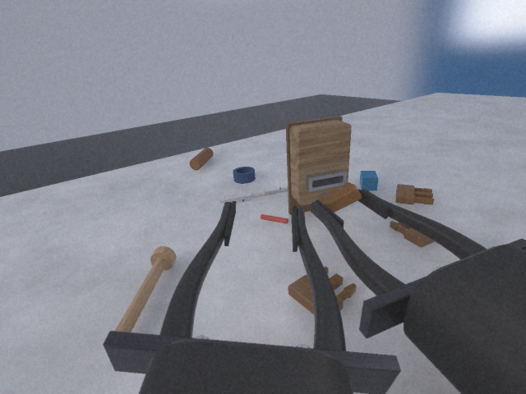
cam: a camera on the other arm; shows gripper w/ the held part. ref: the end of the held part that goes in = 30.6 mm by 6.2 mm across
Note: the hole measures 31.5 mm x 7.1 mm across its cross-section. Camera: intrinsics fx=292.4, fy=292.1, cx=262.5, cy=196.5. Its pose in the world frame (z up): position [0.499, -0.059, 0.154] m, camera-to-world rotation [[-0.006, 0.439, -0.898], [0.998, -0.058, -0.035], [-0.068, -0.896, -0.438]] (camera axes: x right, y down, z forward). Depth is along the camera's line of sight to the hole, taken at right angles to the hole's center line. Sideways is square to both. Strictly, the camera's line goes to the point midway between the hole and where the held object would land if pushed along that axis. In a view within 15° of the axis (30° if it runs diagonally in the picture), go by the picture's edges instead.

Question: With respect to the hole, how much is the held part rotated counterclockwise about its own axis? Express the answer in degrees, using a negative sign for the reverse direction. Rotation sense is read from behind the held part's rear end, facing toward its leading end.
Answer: 27

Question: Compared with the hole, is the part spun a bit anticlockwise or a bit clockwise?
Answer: anticlockwise

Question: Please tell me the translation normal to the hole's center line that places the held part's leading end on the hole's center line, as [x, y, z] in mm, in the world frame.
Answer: [-1.5, 4.9, 0.5]

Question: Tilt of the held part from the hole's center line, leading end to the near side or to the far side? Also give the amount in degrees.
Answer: 25° to the far side

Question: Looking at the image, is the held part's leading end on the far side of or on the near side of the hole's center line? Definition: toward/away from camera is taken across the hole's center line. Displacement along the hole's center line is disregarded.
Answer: Near side

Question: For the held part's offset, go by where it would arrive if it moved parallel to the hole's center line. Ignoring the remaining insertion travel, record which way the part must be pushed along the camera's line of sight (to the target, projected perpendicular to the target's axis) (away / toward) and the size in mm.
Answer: Away, 3 mm

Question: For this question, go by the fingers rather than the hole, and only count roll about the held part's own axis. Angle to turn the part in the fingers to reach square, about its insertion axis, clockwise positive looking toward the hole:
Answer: +23°

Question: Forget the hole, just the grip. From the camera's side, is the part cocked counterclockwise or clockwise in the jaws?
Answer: counterclockwise

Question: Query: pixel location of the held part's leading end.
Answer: (334, 192)

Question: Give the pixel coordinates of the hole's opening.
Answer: (328, 181)

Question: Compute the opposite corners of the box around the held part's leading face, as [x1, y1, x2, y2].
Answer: [318, 181, 351, 202]

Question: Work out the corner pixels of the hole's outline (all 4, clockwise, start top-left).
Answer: (312, 180), (343, 175), (343, 182), (312, 188)

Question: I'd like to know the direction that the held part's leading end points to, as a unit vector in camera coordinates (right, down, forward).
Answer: [0.15, -0.27, 0.95]

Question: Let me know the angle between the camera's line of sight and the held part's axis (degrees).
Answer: 15

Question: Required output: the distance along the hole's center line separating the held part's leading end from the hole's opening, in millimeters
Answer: 22

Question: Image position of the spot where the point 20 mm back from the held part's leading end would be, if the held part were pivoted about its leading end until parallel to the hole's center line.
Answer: (347, 201)

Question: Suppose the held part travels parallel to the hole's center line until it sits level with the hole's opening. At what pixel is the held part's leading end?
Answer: (323, 183)
